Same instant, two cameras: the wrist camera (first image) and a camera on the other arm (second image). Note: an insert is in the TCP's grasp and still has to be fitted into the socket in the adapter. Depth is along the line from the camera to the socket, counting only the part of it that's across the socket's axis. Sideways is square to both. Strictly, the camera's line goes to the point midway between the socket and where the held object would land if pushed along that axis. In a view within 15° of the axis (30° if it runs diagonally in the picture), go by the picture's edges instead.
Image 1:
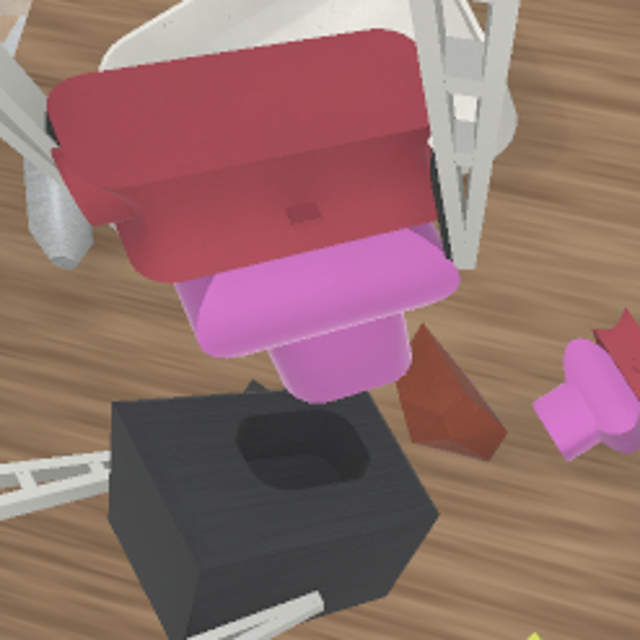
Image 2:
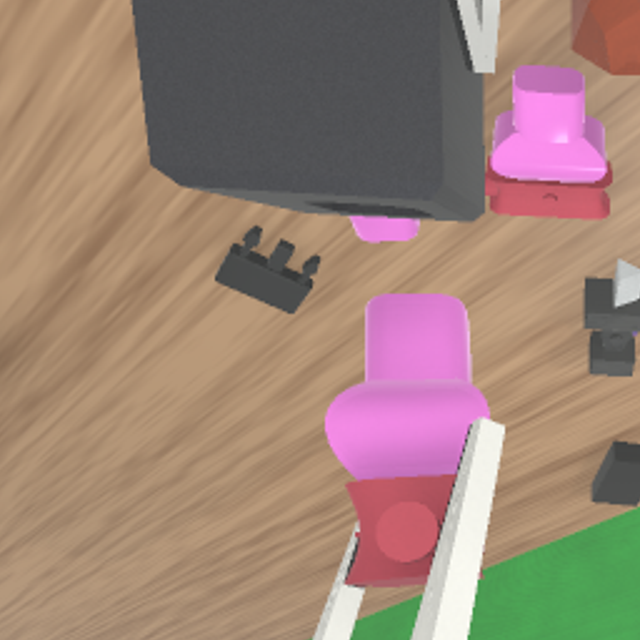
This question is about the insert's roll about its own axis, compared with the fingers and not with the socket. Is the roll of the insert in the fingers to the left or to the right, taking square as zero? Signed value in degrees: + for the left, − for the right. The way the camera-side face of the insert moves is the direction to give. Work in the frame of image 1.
-26

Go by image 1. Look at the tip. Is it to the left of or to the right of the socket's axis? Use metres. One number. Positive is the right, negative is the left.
+0.0010

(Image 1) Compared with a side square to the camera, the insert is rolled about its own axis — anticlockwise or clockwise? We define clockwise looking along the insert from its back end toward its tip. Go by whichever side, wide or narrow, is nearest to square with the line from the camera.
anticlockwise

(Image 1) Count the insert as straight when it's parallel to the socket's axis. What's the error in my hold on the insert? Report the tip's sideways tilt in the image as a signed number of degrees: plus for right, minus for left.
23°

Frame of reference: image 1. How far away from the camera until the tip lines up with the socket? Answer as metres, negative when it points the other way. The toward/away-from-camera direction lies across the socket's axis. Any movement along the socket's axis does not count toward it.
-0.0092

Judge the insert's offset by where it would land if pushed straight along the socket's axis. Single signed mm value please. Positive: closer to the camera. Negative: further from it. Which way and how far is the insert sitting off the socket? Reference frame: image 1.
-9.2

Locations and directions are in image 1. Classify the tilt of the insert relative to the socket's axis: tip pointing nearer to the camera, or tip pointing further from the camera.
further

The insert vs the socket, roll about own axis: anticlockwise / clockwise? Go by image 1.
clockwise

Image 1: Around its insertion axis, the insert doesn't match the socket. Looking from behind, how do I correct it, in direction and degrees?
Counter-clockwise by 6°

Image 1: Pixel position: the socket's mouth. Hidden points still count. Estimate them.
(306, 448)

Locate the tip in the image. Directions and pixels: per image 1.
(344, 358)

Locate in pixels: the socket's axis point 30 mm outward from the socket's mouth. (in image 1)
(341, 350)

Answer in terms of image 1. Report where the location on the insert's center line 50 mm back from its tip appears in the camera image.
(264, 116)

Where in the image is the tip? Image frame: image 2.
(420, 318)

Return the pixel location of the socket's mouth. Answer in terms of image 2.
(373, 210)

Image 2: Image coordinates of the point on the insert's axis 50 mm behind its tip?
(425, 569)

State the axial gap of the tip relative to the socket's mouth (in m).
0.0202 m

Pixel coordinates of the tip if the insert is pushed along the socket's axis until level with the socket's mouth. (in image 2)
(417, 214)

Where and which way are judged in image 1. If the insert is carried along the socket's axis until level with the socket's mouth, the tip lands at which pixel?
(321, 421)
